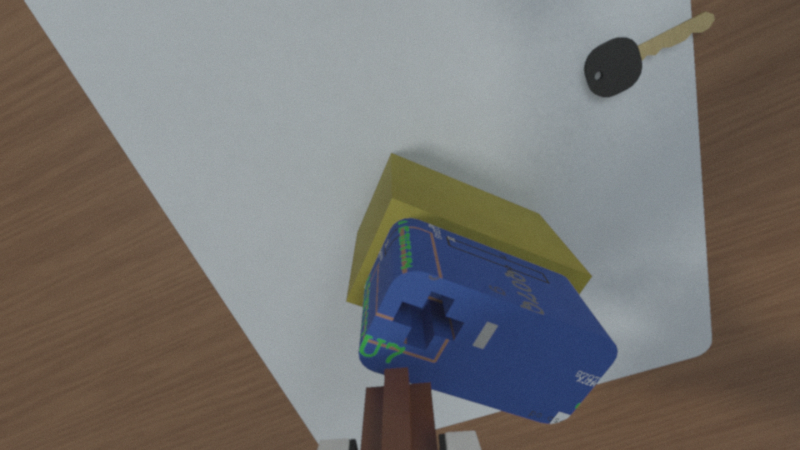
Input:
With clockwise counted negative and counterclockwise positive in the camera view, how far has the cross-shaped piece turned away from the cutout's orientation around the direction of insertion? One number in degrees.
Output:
+28°
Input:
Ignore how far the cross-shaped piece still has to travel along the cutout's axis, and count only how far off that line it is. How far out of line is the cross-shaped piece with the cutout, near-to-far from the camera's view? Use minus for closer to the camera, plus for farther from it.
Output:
+21.8 mm
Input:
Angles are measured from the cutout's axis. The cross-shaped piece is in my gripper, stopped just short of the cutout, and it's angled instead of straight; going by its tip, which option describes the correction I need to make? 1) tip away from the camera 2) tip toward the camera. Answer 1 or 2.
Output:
2
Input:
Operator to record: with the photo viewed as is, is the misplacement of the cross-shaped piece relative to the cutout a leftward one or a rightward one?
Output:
Leftward
